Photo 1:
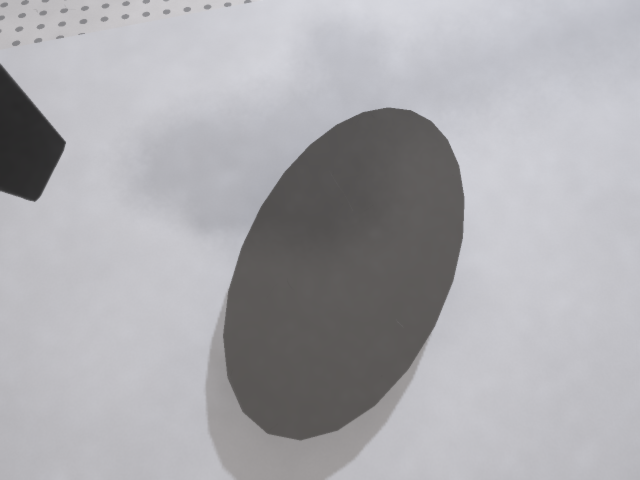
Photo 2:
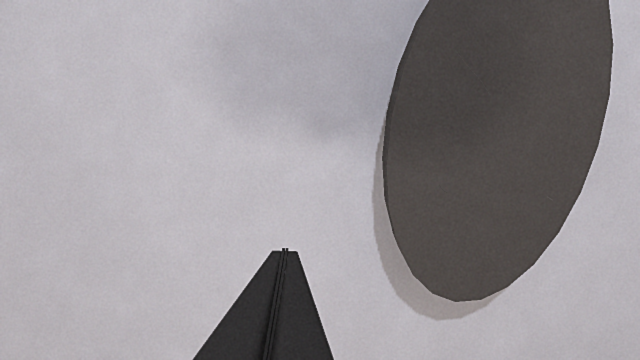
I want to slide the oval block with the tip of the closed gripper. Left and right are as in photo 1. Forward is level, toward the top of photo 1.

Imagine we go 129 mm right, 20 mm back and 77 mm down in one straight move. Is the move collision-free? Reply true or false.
false
